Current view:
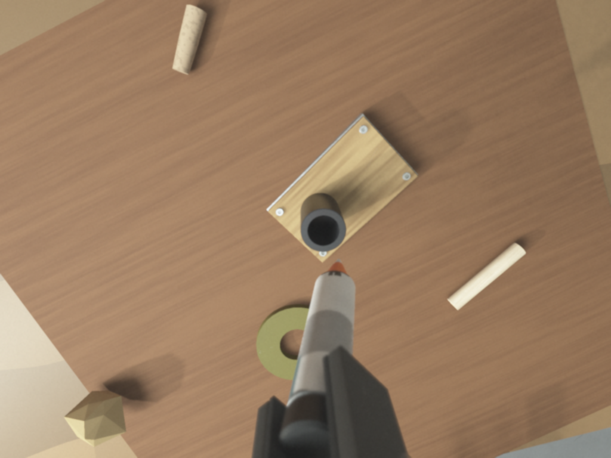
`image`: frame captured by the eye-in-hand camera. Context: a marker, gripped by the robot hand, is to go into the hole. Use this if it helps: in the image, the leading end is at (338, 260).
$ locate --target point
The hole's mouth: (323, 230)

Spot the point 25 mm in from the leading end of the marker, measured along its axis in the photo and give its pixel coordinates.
(335, 286)

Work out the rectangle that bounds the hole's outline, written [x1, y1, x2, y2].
[307, 215, 339, 245]

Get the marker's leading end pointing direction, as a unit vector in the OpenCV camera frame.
[0.16, -0.37, 0.91]

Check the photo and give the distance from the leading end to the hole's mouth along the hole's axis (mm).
29.1

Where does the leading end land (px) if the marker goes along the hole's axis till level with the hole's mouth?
(333, 240)

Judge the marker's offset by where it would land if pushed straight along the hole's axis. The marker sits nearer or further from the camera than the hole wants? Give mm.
Further, 6.8 mm.

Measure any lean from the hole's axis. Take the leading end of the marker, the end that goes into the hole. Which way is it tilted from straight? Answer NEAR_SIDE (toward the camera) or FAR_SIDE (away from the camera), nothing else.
NEAR_SIDE

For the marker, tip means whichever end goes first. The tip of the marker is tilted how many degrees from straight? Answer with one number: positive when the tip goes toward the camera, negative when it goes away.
+2°

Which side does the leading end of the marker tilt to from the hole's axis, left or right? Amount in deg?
10 degrees right

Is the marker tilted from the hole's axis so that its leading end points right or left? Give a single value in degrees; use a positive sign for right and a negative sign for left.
+10
